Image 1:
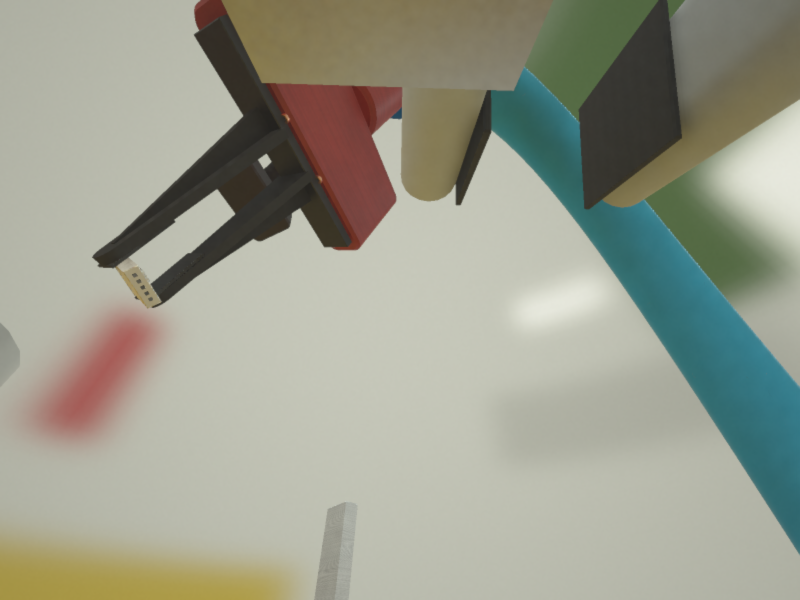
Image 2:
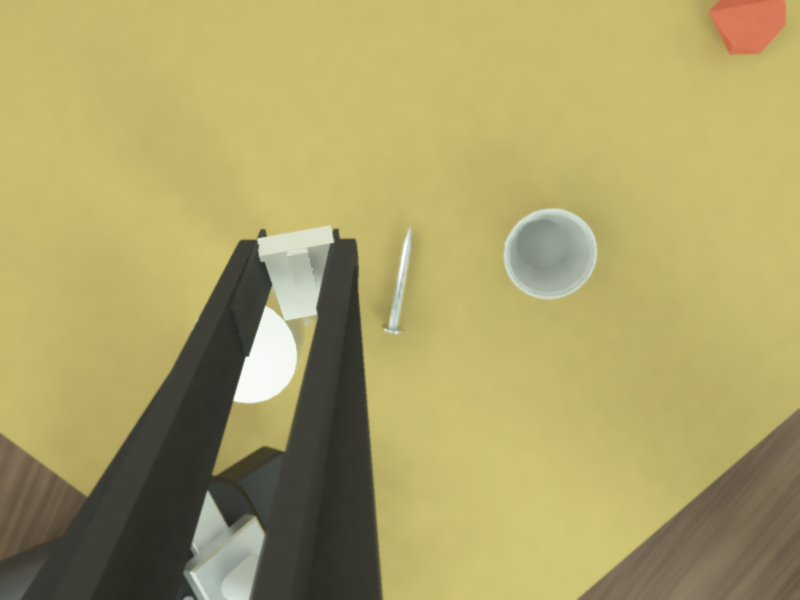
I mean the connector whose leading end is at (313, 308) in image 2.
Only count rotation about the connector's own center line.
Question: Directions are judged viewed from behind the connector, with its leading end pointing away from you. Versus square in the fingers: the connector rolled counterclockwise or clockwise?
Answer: counterclockwise
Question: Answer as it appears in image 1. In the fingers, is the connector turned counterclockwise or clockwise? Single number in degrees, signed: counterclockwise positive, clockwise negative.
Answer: -13.4
